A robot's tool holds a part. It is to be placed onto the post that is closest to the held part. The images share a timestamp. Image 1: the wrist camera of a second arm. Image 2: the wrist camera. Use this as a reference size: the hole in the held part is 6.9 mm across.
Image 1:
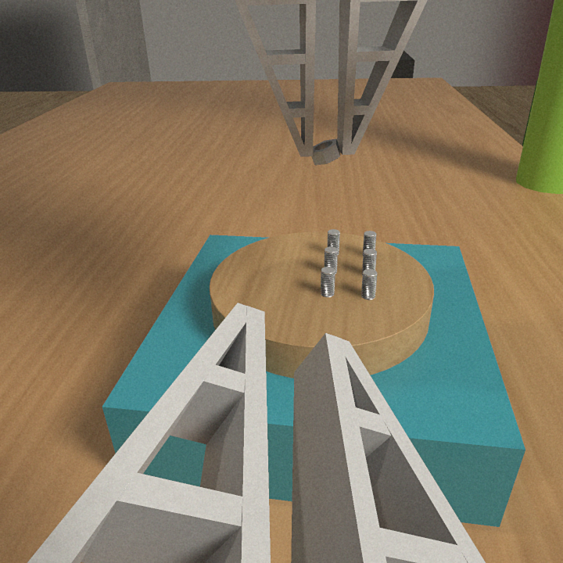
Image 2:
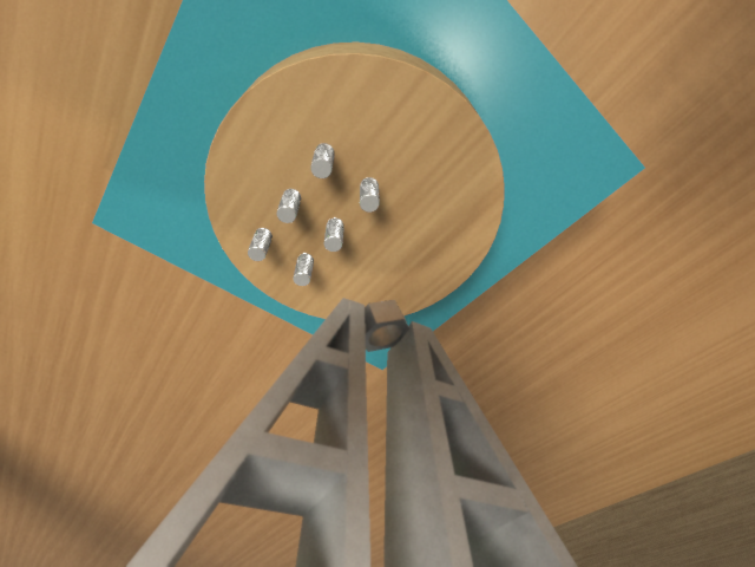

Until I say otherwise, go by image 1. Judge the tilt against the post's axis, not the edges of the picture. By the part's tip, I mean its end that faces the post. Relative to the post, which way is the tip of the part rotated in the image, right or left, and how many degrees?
Right, 20 degrees

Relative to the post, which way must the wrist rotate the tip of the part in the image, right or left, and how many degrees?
Left, 20 degrees

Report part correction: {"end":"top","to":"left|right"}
{"end":"top","to":"right"}

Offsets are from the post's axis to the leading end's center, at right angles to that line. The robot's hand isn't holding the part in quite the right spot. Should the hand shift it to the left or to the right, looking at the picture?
It should shift it to the right.

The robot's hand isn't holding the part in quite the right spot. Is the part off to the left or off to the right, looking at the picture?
It's off to the left.

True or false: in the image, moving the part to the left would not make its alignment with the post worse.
False

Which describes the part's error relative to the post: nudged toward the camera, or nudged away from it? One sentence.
It's nudged toward the camera.
